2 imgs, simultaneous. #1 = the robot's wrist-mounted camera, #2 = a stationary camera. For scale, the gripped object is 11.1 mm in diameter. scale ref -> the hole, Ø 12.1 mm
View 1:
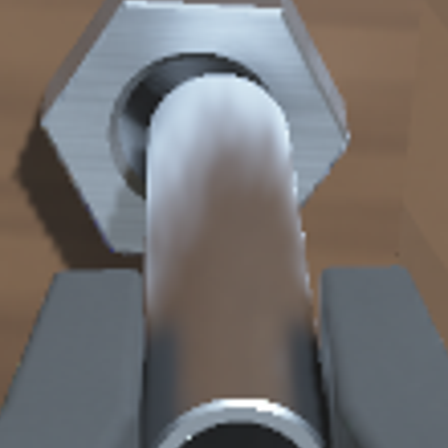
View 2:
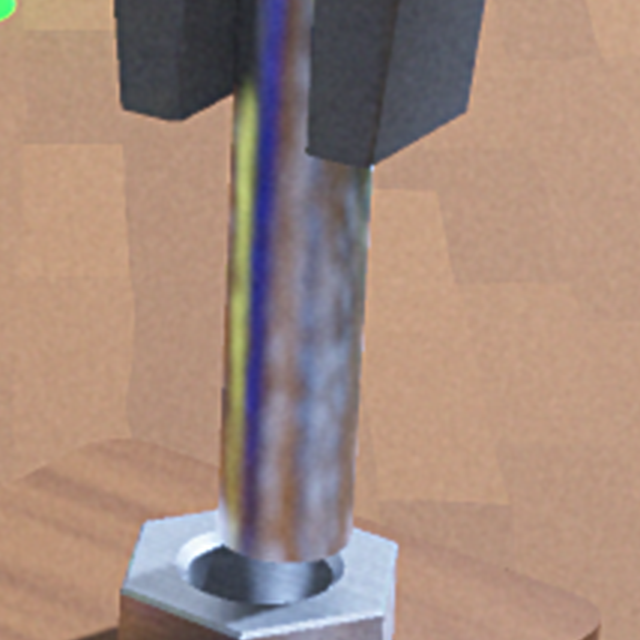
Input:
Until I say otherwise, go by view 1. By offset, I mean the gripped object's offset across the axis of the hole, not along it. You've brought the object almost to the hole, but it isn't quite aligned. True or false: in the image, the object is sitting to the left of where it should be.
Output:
False

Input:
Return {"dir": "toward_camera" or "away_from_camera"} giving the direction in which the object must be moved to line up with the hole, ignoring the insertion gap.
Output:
{"dir": "away_from_camera"}

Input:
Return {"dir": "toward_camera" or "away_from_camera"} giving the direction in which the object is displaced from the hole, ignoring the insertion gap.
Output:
{"dir": "toward_camera"}

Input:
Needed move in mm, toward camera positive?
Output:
-0.7 mm
